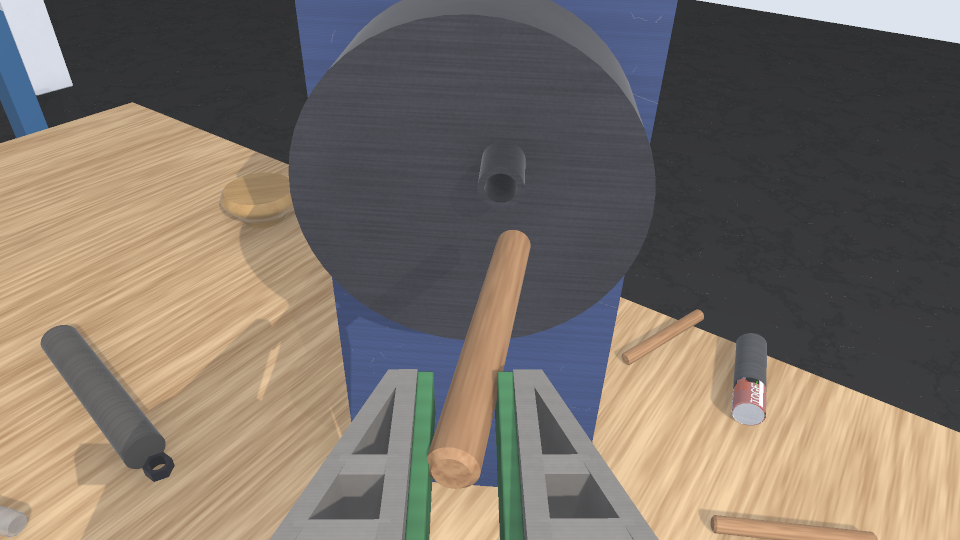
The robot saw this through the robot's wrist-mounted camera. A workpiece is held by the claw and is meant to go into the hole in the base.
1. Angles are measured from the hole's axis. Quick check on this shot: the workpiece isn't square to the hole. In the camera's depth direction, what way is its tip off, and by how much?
Away from the camera, 6°
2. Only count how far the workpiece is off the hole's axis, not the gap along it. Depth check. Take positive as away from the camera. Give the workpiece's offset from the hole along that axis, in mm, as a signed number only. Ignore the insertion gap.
+4.2
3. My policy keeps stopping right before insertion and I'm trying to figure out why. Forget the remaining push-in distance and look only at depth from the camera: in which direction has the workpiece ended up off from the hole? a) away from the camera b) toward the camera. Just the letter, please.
a
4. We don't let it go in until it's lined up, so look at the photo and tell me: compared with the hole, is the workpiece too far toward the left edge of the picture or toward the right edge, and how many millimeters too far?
Toward the right edge, 3.5 mm
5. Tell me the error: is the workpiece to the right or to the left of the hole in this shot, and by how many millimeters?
To the right, 3.5 millimeters
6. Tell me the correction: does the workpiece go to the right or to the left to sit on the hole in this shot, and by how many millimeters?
To the left, 3.5 millimeters
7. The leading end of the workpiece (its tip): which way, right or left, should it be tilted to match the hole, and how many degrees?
Left, 6°
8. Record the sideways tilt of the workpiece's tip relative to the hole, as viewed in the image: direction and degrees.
Right, 6°
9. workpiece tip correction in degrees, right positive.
-6
